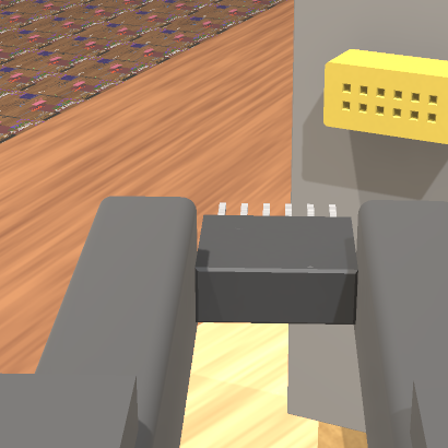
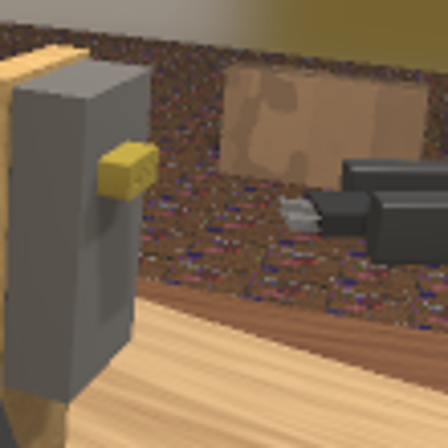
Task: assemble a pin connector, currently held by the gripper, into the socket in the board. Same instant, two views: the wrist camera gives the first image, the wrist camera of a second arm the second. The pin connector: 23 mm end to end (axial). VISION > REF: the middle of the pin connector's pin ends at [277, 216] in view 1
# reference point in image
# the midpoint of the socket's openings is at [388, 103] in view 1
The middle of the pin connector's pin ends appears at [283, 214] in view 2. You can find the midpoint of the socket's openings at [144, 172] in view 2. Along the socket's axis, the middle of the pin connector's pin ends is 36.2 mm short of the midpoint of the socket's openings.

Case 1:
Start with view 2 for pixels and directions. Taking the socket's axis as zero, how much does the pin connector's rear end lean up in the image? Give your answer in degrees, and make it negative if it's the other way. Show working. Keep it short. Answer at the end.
Tip at [283, 214]
20 mm back along its center line: [363, 215]
If it were straight, that would be at [365, 228]
The difference has a component of 12.5 px up in the image
At about 4.25 px/mm, that's 12.5 / 4.25 = 2.9 mm
Its rear end leans asin(2.9 / 20) = 8° that way, so its tip points down in the image
Final answer: +8
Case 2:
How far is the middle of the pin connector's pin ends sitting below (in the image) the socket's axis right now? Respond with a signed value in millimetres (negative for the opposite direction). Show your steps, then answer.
Tip at [283, 214], socket at [144, 172]
Gap along the axis ≈ 36.2 mm
Pushed straight in, it lands at [142, 189]
Its miss has a component of 16.3 px down in the image
Scale that way ≈ 4.04 px/mm
Offset = 16.3 / 4.04 = 4.0 mm
Final answer: +4.0
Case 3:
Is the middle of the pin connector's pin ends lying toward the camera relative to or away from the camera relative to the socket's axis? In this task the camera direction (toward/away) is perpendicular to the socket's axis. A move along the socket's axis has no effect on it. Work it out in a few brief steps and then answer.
View 2: tip at [283, 214], socket at [144, 172]
View 1: tip at [277, 216], socket at [388, 103]
Let g be the gap along the axis, d the offset away from view 2's camera, and s the offset downward in view 2
s ≈ 4.1 mm
In view 2 it looks 34.6 mm out along the axis: 0.95 g + 0.32 d = 34.6
In view 1 it looks 3.0 mm across the axis (down is positive): 0.87 d + 0.49 s = 3.0
Solving: g = 36.0 mm, d = 1.1 mm
Final answer: away
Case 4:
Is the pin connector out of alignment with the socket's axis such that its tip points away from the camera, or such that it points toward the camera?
toward
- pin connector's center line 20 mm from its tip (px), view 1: [276, 286]
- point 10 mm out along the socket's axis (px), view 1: [362, 122]
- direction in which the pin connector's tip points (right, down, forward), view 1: [0.00, -0.43, 0.90]
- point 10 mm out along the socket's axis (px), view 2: [182, 179]
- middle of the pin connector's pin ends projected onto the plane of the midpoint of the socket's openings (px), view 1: [385, 131]
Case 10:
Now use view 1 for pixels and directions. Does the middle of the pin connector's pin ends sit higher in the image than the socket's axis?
no
